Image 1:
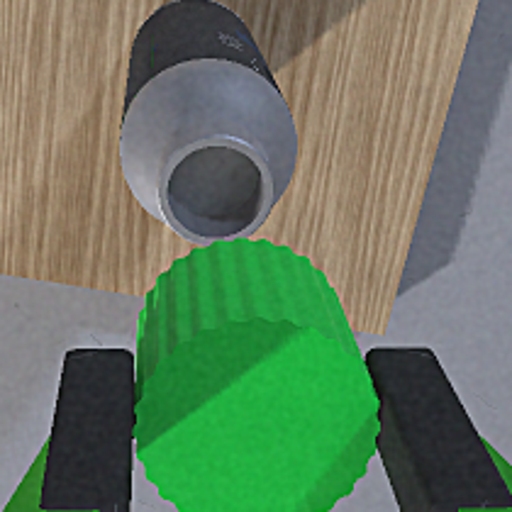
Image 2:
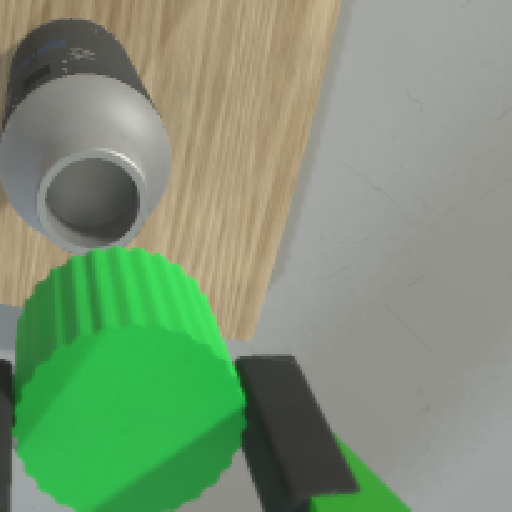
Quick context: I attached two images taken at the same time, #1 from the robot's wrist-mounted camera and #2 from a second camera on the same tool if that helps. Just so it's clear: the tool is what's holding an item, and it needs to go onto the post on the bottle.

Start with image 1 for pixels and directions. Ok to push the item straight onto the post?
Yes. It's lined up and straight, so push it straight on.
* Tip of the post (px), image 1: (215, 192)
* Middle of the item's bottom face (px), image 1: (240, 333)
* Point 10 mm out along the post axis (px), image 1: (219, 212)
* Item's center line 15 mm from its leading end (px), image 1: (251, 397)
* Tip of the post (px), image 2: (92, 203)
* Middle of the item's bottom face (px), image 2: (115, 339)
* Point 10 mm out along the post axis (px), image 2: (96, 223)
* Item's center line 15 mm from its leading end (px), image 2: (125, 399)
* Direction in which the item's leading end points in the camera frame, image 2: [-0.01, -0.32, 0.95]
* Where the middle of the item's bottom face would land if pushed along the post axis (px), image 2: (92, 204)
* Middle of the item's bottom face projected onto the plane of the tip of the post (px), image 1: (216, 192)
